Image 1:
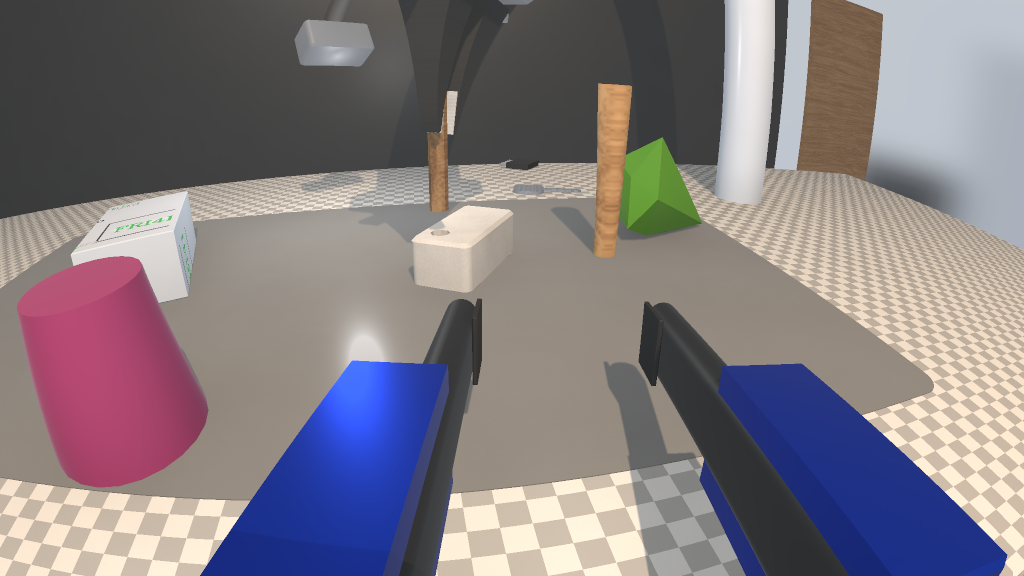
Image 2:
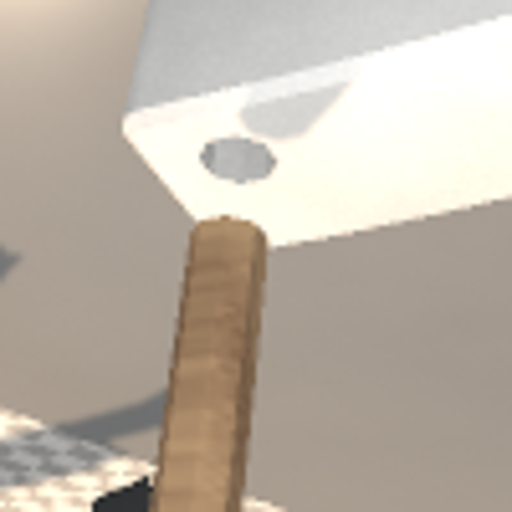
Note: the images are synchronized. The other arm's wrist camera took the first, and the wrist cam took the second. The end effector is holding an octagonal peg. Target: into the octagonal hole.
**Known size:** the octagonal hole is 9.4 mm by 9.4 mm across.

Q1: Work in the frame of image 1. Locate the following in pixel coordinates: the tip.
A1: [439, 209]
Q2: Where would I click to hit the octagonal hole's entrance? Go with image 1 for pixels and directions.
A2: [440, 232]
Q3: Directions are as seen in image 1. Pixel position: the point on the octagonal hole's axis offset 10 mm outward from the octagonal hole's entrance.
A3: [439, 213]
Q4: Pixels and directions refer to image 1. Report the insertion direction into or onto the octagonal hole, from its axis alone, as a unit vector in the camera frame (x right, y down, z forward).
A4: [-0.01, 0.91, 0.41]
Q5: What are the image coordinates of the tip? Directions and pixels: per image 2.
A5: [229, 237]
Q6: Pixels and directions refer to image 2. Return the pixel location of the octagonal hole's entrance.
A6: [238, 160]
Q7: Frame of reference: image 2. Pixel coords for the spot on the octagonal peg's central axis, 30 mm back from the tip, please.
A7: [201, 464]
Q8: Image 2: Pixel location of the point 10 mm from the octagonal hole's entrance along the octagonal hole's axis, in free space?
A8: [230, 224]
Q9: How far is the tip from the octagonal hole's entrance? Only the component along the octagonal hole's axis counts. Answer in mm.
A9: 11.9 mm
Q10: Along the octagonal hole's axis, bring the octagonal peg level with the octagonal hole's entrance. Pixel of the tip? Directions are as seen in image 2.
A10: [238, 160]
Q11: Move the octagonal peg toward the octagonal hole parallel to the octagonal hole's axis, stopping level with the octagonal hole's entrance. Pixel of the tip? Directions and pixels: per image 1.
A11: [440, 232]
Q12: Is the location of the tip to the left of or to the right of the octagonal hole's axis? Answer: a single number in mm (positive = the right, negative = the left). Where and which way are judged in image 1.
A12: 0.0
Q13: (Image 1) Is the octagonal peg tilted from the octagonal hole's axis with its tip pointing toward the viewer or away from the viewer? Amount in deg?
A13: 0 degrees
